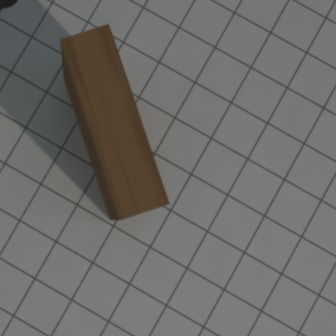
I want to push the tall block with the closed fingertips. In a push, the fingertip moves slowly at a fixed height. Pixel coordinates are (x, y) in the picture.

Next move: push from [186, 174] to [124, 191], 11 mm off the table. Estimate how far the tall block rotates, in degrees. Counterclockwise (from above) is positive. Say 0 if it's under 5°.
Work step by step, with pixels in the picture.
In the picture, it goes mostly left.
The center of mass is at [109, 133]. Projected to the push's height, it's at [106, 140].
The push's line passes below the center of mass.
Pushing left, below the center of mass, turns it clockwise.
Answer: -23
